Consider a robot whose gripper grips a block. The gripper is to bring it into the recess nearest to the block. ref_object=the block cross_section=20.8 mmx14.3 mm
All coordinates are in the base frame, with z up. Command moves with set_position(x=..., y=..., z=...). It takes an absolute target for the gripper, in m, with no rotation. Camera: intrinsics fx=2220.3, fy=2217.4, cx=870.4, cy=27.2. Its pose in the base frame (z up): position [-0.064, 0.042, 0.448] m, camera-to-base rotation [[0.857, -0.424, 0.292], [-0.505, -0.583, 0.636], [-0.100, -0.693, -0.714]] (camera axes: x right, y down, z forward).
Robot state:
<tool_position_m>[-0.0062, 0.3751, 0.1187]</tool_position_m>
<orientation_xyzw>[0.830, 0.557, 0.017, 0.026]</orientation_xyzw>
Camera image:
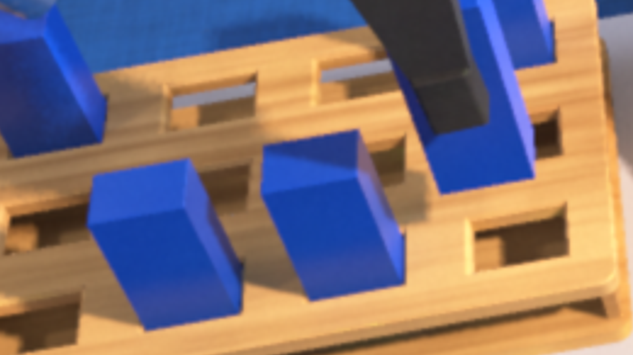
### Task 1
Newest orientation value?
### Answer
[0.830, 0.557, 0.017, 0.026]
